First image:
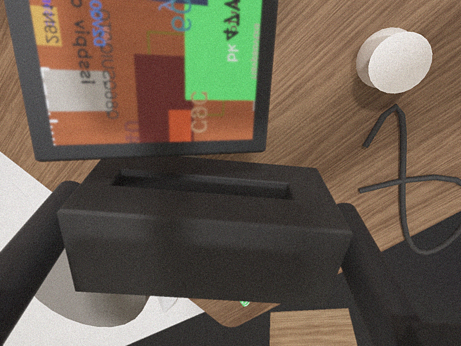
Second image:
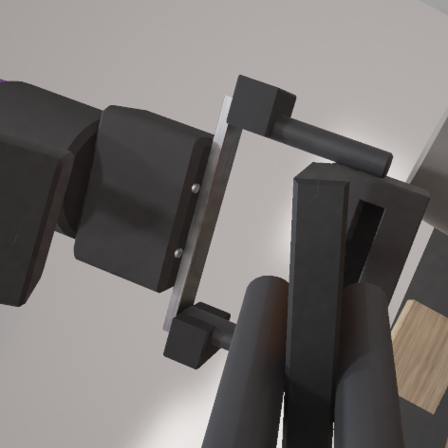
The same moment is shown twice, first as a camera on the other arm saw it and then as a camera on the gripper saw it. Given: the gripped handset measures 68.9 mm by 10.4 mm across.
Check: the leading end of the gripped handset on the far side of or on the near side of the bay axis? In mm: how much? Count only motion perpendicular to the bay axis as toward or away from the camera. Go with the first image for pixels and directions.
near side, 12.7 mm
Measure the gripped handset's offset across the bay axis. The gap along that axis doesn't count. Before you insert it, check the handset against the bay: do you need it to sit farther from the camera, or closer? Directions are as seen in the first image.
Farther
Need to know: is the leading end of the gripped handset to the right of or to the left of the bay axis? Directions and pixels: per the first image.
left
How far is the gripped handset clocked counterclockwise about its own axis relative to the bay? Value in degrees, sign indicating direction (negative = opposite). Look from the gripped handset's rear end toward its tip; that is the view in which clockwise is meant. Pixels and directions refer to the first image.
15
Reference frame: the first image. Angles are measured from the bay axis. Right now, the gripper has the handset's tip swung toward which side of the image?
Right
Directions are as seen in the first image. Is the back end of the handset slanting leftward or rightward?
It slants leftward.
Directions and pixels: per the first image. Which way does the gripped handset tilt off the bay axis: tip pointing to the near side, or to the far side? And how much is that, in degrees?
near side, 10°
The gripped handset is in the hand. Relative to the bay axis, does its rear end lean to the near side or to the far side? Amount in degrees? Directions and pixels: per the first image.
far side, 10°
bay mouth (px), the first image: x=204, y=183
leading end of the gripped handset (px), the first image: x=161, y=152
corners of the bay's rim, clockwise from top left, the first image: x=120, y=169, x=288, y=183, x=293, y=199, x=110, y=184
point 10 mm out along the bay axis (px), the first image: x=206, y=161
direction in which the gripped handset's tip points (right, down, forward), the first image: [-0.04, 0.94, 0.34]
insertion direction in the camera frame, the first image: [-0.10, 0.87, 0.49]
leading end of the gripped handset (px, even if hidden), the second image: x=320, y=243
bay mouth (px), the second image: x=347, y=274
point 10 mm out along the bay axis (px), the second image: x=344, y=279
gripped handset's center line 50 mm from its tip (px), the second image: x=318, y=273
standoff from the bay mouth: 19.4 mm
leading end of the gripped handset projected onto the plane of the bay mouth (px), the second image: x=328, y=235
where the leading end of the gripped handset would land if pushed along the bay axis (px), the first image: x=162, y=201
